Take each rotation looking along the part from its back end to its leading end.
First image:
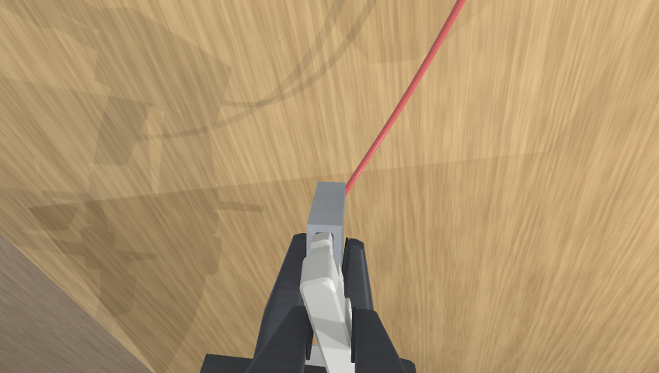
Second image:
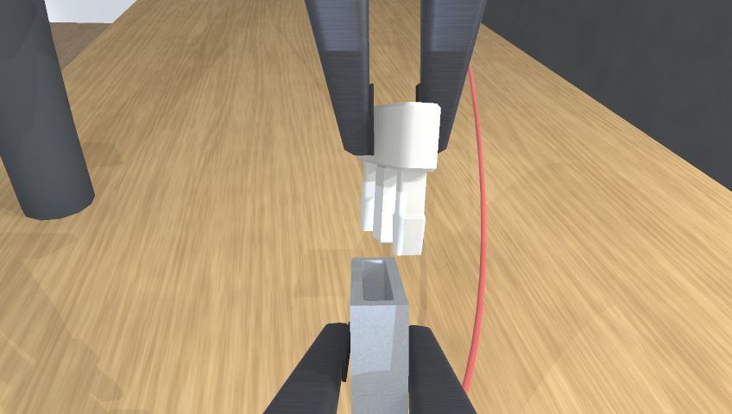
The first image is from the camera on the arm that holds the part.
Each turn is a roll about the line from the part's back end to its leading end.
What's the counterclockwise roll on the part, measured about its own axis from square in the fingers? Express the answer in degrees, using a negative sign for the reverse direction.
+16
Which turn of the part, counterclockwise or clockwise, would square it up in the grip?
clockwise
